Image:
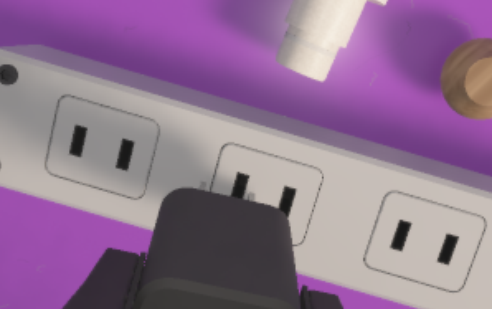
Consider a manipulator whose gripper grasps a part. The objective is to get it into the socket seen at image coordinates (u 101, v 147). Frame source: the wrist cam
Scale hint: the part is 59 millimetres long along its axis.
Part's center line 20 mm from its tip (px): (222, 233)
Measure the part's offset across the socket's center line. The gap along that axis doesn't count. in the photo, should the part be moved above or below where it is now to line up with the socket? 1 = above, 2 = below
1
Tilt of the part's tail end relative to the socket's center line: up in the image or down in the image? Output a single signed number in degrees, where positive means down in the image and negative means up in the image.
+10
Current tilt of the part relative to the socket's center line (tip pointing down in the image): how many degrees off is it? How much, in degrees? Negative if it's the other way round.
-10
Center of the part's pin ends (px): (225, 197)
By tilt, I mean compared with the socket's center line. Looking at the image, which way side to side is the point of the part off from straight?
Left
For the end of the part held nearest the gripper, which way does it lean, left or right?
right
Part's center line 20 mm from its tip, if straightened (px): (213, 218)
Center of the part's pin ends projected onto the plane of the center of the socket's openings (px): (225, 195)
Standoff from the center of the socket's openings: 1.5 mm
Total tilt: 12°
